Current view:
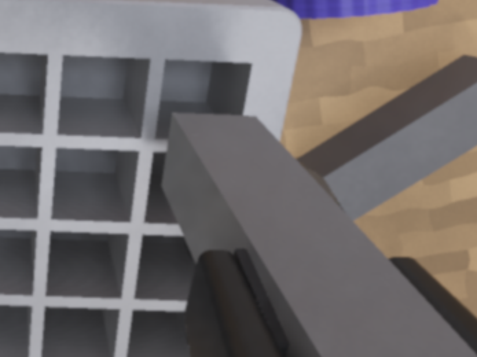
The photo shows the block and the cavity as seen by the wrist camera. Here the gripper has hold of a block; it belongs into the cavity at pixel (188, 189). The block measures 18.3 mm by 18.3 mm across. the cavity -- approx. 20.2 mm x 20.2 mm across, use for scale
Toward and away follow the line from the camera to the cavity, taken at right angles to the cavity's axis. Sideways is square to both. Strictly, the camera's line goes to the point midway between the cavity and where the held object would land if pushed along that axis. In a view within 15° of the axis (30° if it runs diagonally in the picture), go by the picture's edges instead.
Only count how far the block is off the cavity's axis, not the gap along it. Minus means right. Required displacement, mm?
8.2 mm
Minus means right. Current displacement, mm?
-8.2 mm
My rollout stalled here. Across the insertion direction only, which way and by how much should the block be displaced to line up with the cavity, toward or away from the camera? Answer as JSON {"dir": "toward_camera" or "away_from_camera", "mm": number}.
{"dir": "away_from_camera", "mm": 13.3}
